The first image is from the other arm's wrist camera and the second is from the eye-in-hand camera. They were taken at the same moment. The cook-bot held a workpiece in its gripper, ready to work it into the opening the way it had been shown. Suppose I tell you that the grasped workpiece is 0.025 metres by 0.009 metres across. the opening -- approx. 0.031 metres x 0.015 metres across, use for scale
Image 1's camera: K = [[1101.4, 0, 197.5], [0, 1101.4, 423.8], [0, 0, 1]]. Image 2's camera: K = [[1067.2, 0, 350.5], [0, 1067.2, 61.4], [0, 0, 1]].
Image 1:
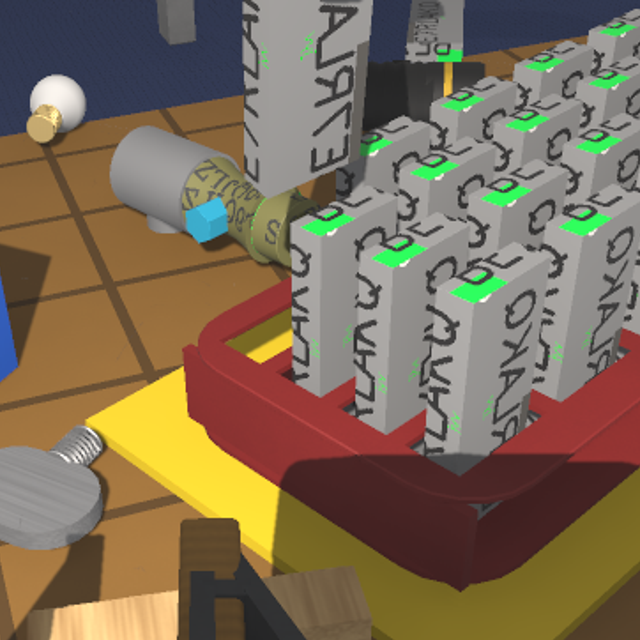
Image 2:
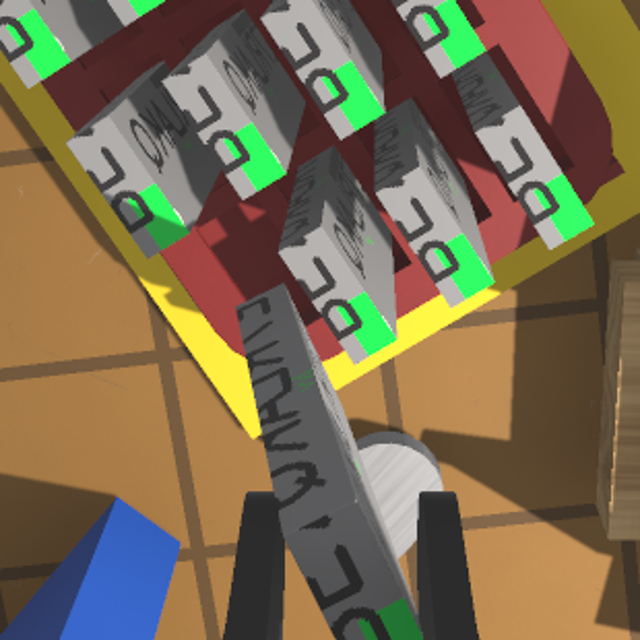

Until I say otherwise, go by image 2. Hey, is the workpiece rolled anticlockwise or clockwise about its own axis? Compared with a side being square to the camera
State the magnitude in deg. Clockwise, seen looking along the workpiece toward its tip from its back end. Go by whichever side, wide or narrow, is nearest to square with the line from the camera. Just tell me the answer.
Anticlockwise, 8.3°
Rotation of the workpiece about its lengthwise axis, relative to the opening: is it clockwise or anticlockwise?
Clockwise
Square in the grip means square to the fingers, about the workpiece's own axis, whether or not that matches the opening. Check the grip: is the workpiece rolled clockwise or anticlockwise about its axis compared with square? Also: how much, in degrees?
Anticlockwise, 22.9°
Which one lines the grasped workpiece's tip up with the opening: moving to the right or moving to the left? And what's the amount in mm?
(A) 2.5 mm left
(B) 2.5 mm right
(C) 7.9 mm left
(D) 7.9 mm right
C
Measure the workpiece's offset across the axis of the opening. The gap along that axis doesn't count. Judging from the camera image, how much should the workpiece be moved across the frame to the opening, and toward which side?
7.9 mm toward the left
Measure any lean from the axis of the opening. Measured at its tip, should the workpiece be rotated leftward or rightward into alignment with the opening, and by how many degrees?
Rightward, 11.7°
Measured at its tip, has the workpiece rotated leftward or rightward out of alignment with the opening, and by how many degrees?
Leftward, 11.7°
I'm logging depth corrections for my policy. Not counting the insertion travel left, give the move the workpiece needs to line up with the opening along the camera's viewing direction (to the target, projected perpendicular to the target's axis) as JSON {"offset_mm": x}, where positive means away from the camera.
{"offset_mm": 4.8}
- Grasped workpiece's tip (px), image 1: (302,168)
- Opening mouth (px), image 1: (283,327)
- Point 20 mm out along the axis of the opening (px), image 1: (282,258)
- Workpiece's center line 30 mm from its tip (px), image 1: (307,46)
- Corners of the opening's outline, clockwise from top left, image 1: (219,340), (305,293), (347,314), (260,363)
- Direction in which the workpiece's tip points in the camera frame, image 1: [0.04, 0.65, 0.76]
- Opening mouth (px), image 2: (264,270)
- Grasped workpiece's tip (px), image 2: (289,355)
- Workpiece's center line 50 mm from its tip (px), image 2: (342,534)
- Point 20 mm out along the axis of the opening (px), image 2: (254,308)
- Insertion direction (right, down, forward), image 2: [0.02, -0.18, 0.98]
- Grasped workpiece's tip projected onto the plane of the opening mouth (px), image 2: (305,257)
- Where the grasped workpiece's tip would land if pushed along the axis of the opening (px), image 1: (303,344)
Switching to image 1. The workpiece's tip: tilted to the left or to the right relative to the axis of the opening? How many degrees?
Left, 2.0°
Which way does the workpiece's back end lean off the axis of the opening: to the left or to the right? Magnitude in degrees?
Right, 2.0°
